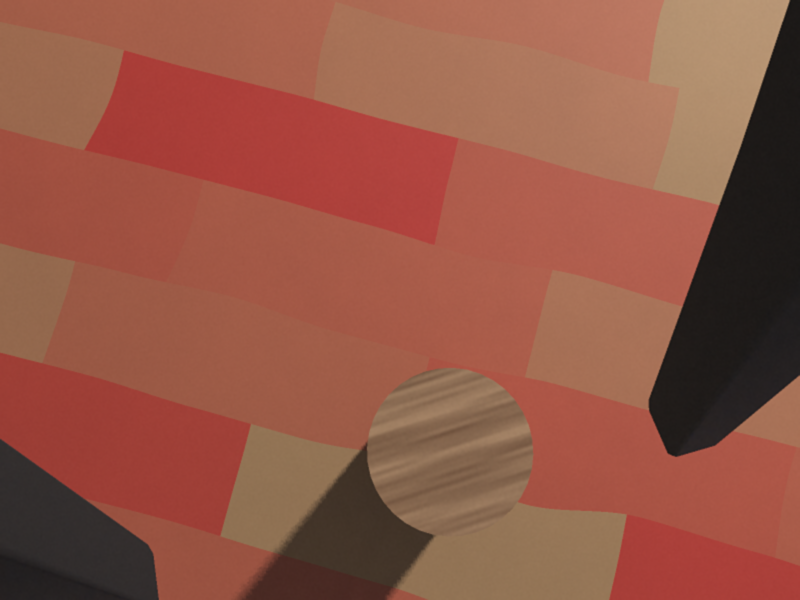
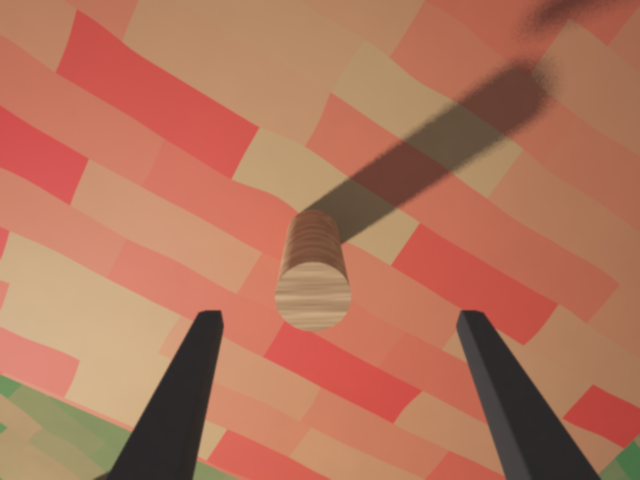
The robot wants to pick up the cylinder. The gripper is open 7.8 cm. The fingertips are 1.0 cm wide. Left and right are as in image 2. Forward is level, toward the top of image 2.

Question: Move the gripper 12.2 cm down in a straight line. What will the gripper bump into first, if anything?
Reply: The table
